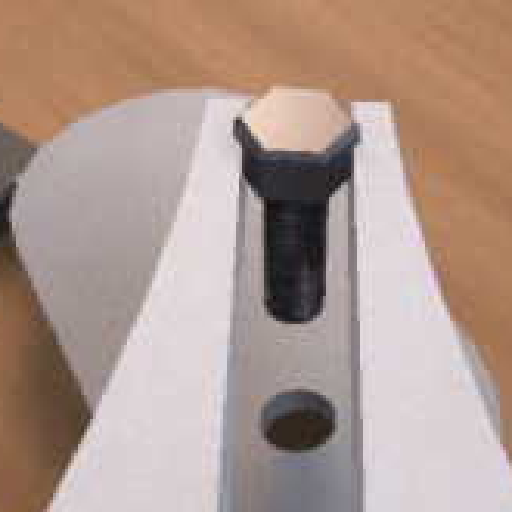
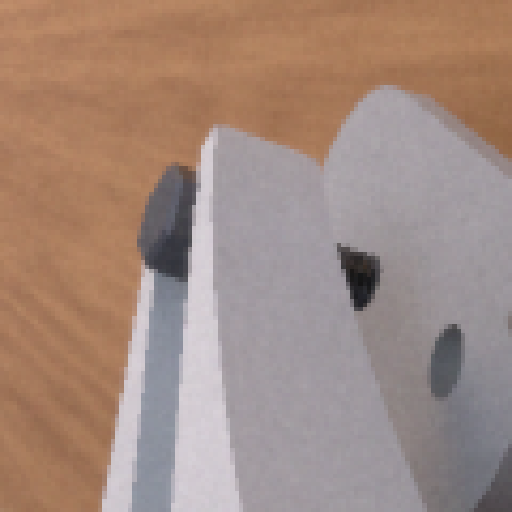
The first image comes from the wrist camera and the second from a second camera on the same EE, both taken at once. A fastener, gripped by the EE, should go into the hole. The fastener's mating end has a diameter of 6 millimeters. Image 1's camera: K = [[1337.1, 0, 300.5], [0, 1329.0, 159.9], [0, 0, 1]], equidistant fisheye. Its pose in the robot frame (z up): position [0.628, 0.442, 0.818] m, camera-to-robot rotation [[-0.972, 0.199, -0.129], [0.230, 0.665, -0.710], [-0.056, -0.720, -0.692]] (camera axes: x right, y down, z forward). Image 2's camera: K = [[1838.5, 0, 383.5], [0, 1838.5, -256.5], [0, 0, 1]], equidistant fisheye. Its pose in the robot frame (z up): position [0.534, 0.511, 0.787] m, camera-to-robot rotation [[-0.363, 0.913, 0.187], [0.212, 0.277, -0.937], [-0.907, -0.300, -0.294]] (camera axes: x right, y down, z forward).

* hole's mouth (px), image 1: [297, 420]
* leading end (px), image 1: [293, 303]
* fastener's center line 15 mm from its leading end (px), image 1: [295, 185]
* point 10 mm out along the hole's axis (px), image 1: [291, 356]
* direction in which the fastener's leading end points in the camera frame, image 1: [-0.02, 0.76, 0.65]
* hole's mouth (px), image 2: [446, 362]
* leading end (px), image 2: [367, 284]
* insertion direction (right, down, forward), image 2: [0.91, 0.30, 0.29]
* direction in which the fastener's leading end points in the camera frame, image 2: [0.88, 0.38, 0.28]
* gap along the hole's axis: 7 mm
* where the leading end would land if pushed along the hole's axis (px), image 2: [433, 298]
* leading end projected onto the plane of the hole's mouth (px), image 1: [298, 349]
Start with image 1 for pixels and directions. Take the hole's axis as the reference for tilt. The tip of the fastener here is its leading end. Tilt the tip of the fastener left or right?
Right
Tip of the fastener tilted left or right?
Left
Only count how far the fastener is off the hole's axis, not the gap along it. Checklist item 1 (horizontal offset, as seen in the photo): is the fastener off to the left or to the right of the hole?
Right
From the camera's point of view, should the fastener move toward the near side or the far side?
Toward the near side.
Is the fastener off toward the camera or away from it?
away
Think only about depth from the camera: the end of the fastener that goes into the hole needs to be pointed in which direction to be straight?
Away from the camera
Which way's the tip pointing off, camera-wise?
Toward the camera.
